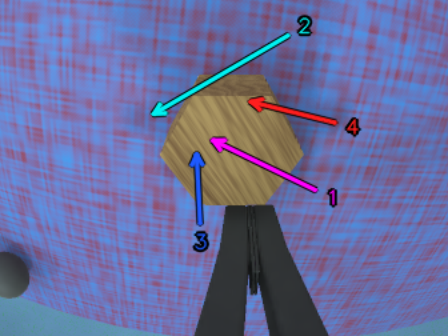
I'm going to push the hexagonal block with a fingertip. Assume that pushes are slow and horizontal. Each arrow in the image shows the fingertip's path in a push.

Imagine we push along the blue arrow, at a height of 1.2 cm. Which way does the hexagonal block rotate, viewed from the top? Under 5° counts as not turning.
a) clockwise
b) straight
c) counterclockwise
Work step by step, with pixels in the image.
The push goes from [200, 223] to [196, 154].
In the image, it goes mostly up.
The center of mass is at [231, 139].
The push's line passes left of the center of mass.
Pushing up, left of the center of mass, turns it clockwise.
Answer: a
